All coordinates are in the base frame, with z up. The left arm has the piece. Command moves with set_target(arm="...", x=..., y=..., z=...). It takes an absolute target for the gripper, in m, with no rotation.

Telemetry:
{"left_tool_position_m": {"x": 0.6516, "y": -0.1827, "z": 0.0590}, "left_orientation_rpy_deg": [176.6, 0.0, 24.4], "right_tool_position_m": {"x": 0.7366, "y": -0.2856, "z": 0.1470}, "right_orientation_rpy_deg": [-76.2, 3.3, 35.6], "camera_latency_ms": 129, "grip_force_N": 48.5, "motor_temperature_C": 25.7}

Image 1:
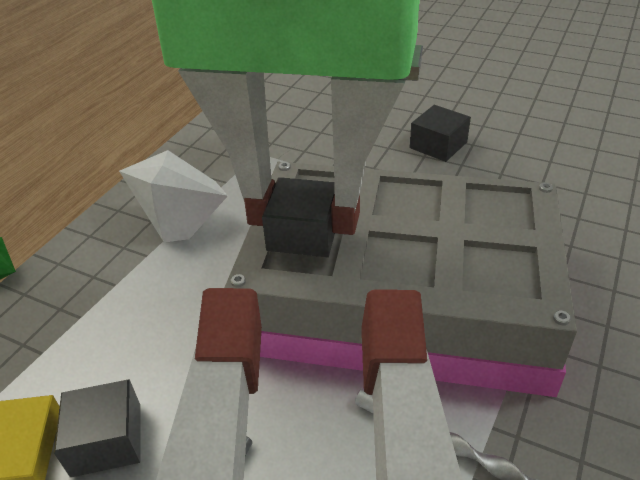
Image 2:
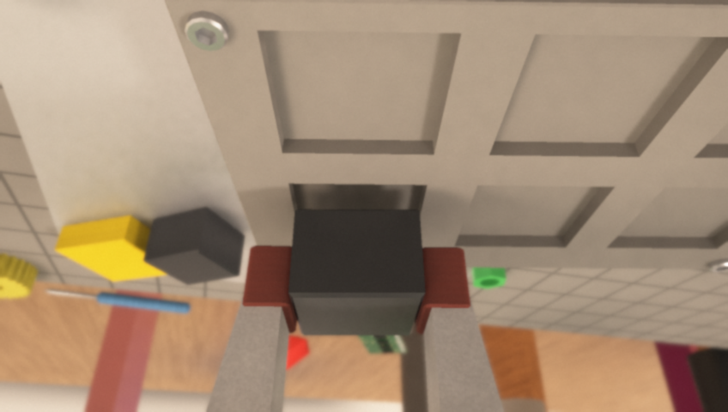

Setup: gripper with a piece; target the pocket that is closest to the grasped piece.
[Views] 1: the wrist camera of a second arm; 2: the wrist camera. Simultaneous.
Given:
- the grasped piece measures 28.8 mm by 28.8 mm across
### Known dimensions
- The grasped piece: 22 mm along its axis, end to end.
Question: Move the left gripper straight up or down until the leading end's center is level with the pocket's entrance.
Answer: set_target(arm="left", x=0.6516, y=-0.1827, z=0.0525)

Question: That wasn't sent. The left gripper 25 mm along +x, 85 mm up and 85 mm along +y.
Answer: set_target(arm="left", x=0.6766, y=-0.0977, z=0.1440)
